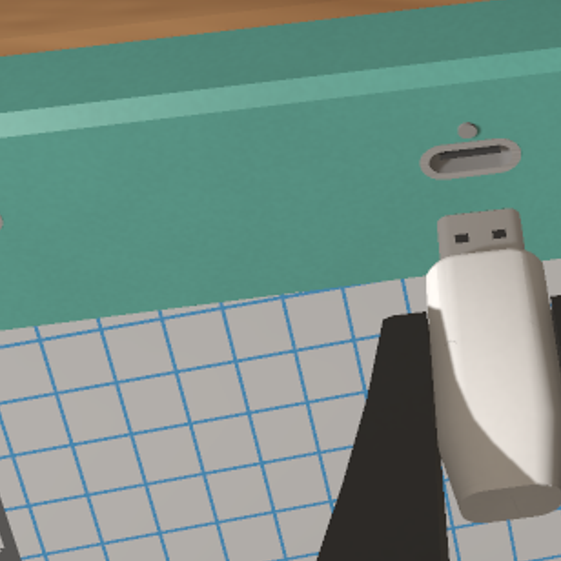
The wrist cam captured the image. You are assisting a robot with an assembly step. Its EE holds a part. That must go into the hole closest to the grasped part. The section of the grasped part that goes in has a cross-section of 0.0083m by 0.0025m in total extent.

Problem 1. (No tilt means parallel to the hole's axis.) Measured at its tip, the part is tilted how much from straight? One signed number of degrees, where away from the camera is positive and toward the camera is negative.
-3°
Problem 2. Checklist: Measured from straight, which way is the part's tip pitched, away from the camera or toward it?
The tip is pitched 3° toward the camera.
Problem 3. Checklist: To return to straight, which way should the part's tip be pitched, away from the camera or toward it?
The tip should be pitched 3° away from the camera.
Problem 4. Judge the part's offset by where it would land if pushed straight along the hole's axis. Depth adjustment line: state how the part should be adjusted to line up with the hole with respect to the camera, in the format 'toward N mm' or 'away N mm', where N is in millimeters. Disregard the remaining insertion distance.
away 3.3 mm
